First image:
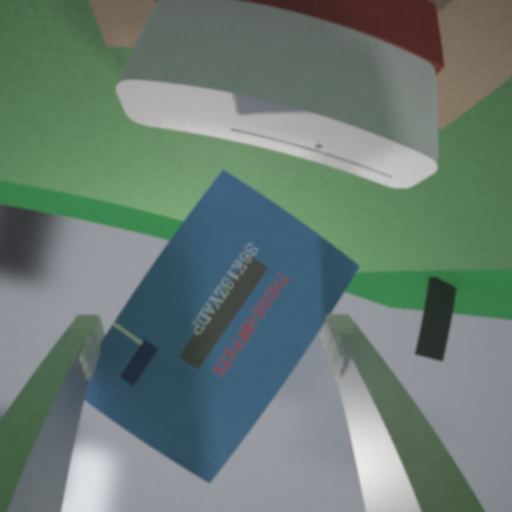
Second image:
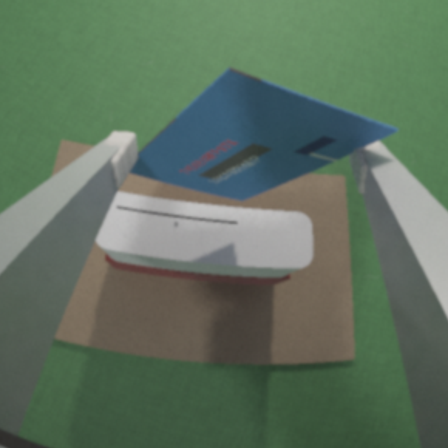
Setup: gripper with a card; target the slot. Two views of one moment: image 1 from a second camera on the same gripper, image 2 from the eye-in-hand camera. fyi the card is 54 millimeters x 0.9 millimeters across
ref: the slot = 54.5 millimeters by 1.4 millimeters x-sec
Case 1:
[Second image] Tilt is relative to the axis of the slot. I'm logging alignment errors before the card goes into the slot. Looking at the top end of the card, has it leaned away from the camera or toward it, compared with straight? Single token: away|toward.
toward

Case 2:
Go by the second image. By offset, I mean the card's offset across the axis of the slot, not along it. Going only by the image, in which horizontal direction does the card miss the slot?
Rightward

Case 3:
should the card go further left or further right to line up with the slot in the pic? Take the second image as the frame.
further left

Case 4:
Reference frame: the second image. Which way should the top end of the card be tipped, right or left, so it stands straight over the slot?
It should be tipped left.

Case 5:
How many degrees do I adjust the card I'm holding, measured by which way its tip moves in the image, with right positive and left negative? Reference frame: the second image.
21.8°

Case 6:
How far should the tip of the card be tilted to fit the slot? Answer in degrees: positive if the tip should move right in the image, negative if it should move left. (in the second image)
+21.8°

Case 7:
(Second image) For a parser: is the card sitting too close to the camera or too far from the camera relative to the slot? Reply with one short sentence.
It is too far from the camera.

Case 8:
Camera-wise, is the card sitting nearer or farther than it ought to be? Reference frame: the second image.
farther
